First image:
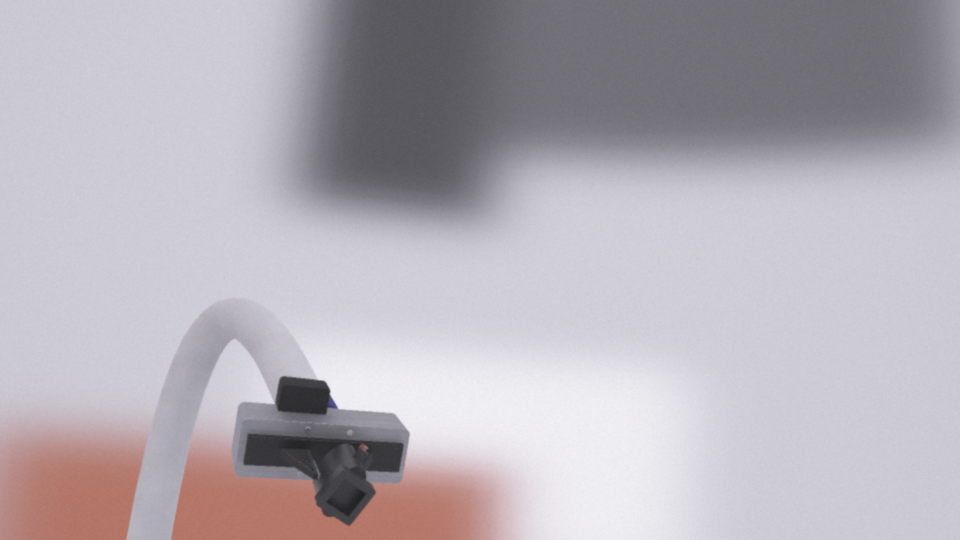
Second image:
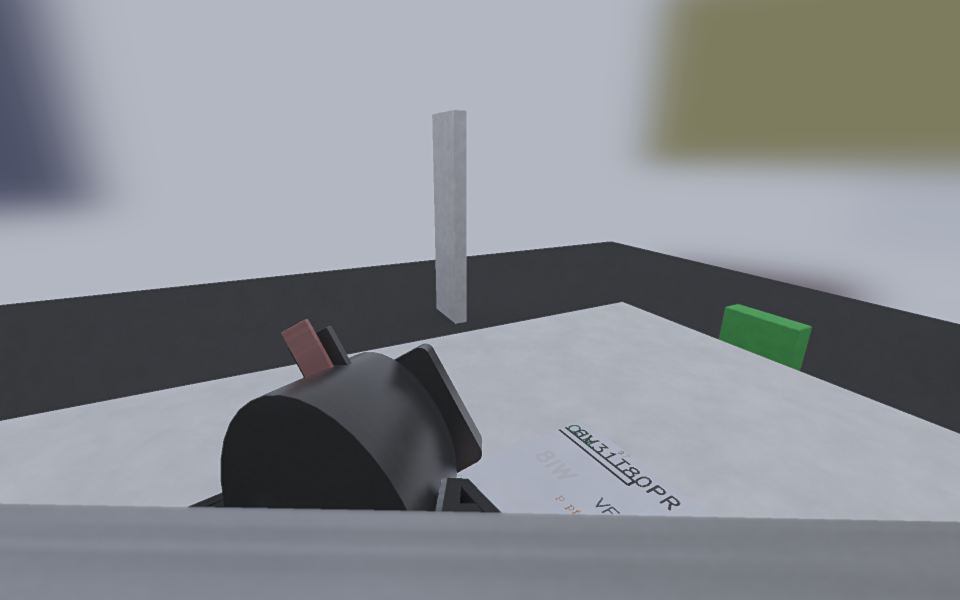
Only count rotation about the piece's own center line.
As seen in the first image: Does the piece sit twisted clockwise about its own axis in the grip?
yes
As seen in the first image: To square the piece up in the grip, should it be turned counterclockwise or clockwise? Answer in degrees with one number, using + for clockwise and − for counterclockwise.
-30
